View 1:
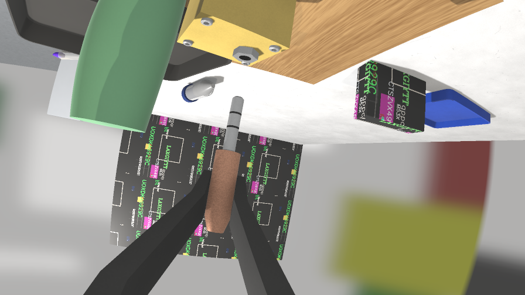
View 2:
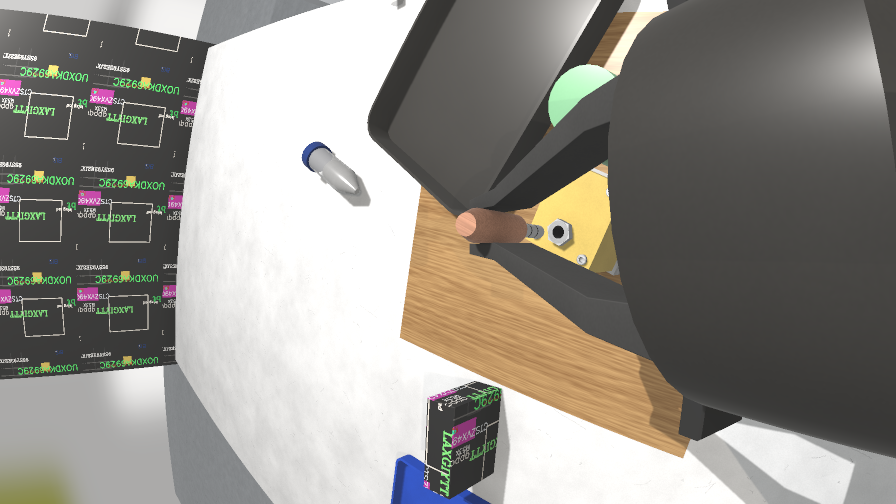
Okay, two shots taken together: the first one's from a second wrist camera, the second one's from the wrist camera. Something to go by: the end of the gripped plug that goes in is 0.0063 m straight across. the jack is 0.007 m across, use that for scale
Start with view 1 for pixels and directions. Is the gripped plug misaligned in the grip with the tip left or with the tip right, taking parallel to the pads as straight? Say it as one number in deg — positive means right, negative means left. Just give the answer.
0
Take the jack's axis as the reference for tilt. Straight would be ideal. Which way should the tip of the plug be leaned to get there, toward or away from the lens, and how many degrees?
Toward the lens, 8°
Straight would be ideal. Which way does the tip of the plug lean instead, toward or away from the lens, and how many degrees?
Away from the lens, 8°
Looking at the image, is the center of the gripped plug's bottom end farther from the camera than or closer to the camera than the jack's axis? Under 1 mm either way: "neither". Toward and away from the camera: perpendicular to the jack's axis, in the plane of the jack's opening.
Closer
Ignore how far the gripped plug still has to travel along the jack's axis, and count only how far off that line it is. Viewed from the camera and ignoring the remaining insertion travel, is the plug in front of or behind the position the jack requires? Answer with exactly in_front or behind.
in_front
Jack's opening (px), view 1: (245, 58)
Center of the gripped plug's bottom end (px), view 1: (238, 97)
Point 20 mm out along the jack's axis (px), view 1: (238, 91)
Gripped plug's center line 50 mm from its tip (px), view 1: (221, 191)
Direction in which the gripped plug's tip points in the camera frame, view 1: [0.15, -0.97, 0.20]
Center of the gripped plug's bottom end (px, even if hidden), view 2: (538, 231)
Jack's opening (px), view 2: (558, 232)
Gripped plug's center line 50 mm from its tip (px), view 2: (492, 227)
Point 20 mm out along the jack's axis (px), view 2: (539, 230)
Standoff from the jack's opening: 23.7 mm
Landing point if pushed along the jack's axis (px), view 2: (560, 233)
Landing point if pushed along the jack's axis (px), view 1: (246, 57)
